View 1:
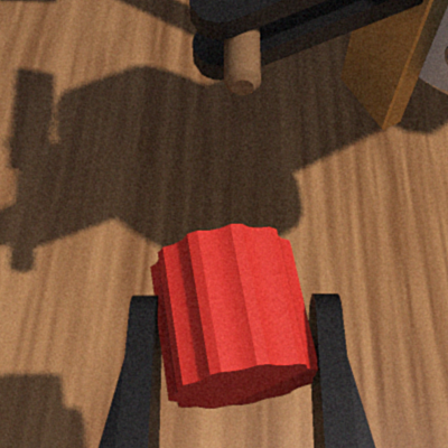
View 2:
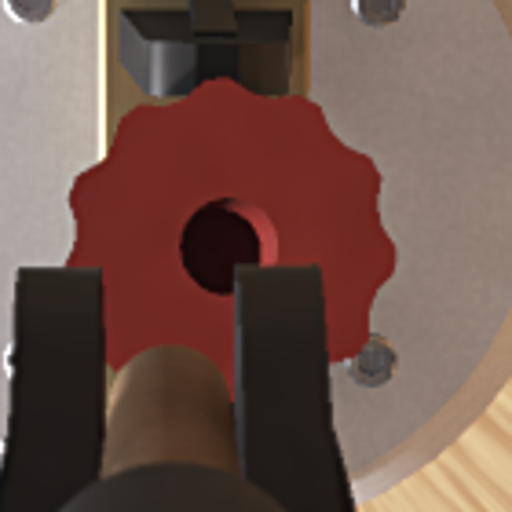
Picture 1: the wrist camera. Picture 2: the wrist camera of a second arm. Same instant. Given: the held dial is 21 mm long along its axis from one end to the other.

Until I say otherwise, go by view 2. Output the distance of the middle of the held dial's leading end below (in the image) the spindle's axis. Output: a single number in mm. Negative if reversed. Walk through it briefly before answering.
Leading end at [228, 246], spindle at [170, 399]
Gap along the axis ≈ 30.0 mm
Pushed straight on, it lands at [246, 329]
Its miss has a component of 69.2 px up in the image
Scale that way ≈ 18.99 px/mm
Offset = 69.2 / 18.99 = 3.6 mm
Answer: -3.6

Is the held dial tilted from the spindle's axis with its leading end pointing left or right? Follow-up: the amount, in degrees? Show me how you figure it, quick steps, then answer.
Leading end at [228, 246]
20 mm back along its center line: [217, 252]
If it were straight, that would be at [220, 209]
The difference has a component of 3.7 px left
At about 13.23 px/mm, that's 3.7 / 13.23 = 0.3 mm
Its rear end leans asin(0.3 / 20) = 1° that way, so its leading end points right
Answer: 1 deg right

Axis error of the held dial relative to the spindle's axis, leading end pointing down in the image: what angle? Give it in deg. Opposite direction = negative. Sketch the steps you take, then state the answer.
Leading end at [228, 246]
20 mm back along its center line: [217, 252]
If it were straight, that would be at [220, 209]
The difference has a component of 42.9 px down in the image
At about 13.11 px/mm, that's 42.9 / 13.11 = 3.3 mm
Its rear end leans asin(3.3 / 20) = 9° that way, so its leading end points up in the image
Answer: -9

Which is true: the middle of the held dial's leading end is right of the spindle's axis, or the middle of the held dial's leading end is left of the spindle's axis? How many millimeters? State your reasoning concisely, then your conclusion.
Leading end at [228, 246], spindle at [170, 399]
Gap along the axis ≈ 30.0 mm
Pushed straight on, it lands at [246, 329]
Its miss has a component of 76.2 px right
Scale that way ≈ 19.34 px/mm
Offset = 76.2 / 19.34 = 3.9 mm
Answer: 3.9 mm right
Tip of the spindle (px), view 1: [242, 87]
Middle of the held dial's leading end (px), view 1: [221, 260]
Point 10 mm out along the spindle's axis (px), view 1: [243, 137]
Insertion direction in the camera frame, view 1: [0.00, -0.93, 0.36]
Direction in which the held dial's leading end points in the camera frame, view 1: [-0.16, -0.91, 0.37]
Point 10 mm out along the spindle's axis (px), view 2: [169, 361]
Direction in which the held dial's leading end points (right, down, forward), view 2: [0.02, -0.02, -1.00]
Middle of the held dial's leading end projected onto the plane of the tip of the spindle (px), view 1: [221, 103]

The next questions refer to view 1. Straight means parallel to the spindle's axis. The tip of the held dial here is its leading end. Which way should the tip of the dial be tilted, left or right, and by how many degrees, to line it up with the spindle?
Right, 9 degrees

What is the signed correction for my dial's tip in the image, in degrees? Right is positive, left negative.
9°

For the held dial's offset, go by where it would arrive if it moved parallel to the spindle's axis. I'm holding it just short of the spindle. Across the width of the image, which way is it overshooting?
To the left.

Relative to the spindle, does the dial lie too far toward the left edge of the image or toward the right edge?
It lies too far toward the left edge.
